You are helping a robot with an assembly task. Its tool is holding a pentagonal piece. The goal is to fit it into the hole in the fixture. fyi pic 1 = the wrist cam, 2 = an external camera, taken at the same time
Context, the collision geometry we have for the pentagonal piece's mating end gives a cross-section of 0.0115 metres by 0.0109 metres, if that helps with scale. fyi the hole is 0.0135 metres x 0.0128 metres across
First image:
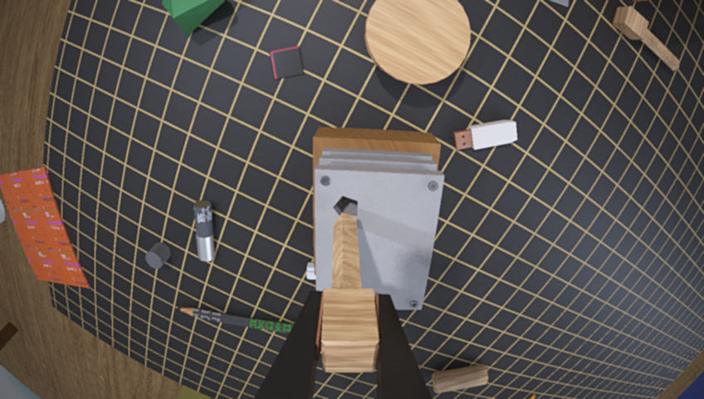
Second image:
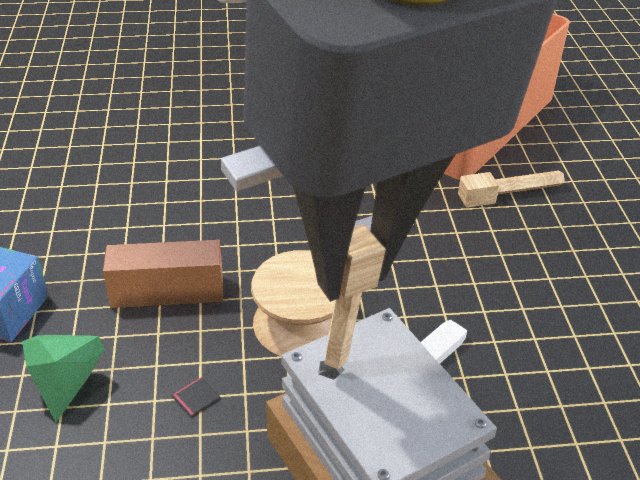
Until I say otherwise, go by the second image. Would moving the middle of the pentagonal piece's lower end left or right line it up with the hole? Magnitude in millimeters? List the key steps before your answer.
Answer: Tip at (335, 360), hole at (330, 368)
Gap along the axis ≈ 9.6 mm
Pushed straight in, it lands at (334, 372)
Its miss has a component of 4.0 px right
Scale that way ≈ 2.04 px/mm
Offset = 4.0 / 2.04 = 2.0 mm
Answer: 2.0 mm left
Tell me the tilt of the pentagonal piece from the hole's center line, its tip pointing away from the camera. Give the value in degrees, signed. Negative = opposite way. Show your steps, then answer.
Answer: If it were straight, the pentagonal piece would be seen about 40° from end-on
It's seen about 39° from end-on
Its rear end leans 40 - 39 = 1° closer to the camera, so its tip points farther from the camera
Answer: 1
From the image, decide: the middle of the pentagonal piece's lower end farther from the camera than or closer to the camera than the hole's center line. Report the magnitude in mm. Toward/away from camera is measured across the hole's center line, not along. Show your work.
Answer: The second image: tip at (335, 360), hole at (330, 368)
The first image: tip at (346, 222), hole at (346, 207)
Let g be the gap along the axis, d the offset away from the second image's camera, and s the offset to the right in the second image
s ≈ 2.0 mm
In the second image it looks 4.2 mm out along the axis: 0.64 g + 0.77 d = 4.2
In the first image it looks 6.9 mm out along the axis: 0.43 g - 0.79 d + 0.45 s = 6.9
Solving: g = 9.5 mm, d = -2.4 mm
Answer: 2.4 mm closer
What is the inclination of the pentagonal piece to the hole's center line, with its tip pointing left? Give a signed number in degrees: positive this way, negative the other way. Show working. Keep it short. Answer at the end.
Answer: Tip at (335, 360)
50 mm back along its center line: (348, 289)
If it were straight, that would be at (338, 286)
The difference has a component of 10.4 px right
At about 2.27 px/mm, that's 10.4 / 2.27 = 4.6 mm
Its rear end leans asin(4.6 / 50) = 5° that way, so its tip points left
Answer: 5
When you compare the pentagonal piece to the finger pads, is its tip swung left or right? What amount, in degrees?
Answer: 3° left
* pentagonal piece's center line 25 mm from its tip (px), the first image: (346, 252)
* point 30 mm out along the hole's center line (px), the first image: (343, 237)
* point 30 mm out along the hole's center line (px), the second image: (332, 327)
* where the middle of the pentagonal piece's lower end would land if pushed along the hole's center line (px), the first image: (346, 213)
